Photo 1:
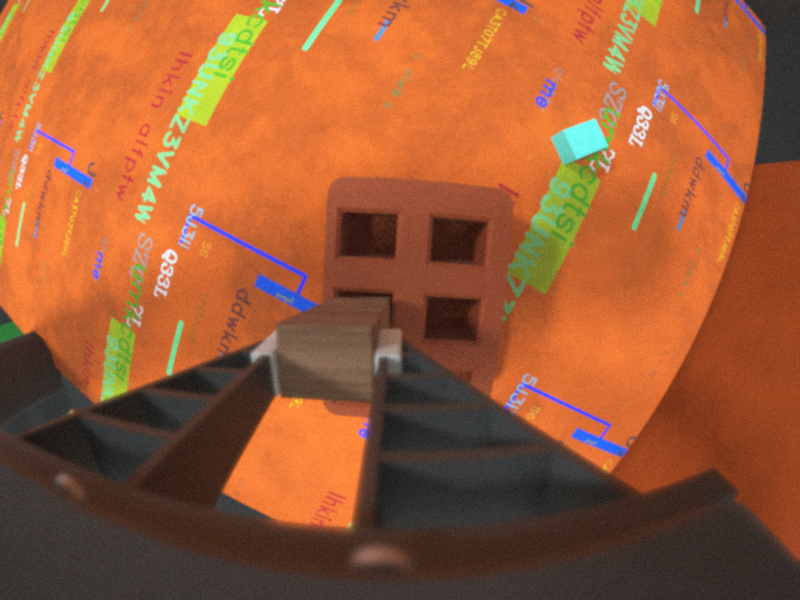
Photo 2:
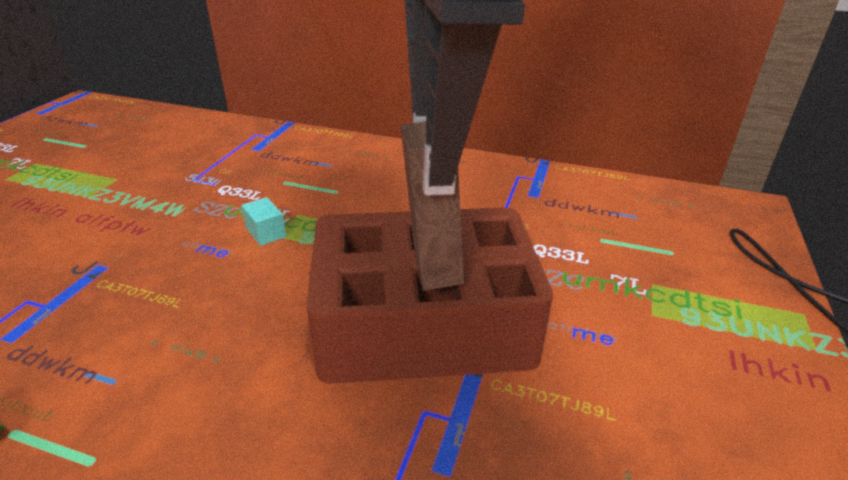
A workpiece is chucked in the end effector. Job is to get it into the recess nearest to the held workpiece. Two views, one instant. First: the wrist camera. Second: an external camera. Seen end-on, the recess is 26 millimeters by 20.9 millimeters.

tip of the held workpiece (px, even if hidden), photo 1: [362, 318]
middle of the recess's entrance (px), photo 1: [364, 314]
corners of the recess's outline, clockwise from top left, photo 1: [337, 291], [392, 294], [390, 337], [336, 333]
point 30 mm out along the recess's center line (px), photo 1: [356, 332]
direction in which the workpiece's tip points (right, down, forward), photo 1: [0.02, -0.10, 0.99]
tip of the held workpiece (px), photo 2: [438, 271]
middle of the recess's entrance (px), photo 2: [437, 281]
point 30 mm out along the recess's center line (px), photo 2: [439, 231]
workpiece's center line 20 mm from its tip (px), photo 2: [436, 239]
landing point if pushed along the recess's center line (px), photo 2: [438, 281]
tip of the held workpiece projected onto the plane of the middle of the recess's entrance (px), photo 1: [363, 315]

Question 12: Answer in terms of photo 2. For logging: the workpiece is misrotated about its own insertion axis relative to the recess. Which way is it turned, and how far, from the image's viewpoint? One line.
counterclockwise 3.9 degrees

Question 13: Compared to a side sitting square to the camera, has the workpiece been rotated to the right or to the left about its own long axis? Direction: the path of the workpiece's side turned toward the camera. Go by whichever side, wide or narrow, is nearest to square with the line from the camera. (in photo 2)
right

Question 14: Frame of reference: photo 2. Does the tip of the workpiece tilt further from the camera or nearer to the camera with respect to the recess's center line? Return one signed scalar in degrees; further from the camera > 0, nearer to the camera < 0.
1.9

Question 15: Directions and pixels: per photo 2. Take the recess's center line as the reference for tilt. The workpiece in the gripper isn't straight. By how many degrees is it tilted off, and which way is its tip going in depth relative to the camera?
1.9°, tip away from the camera
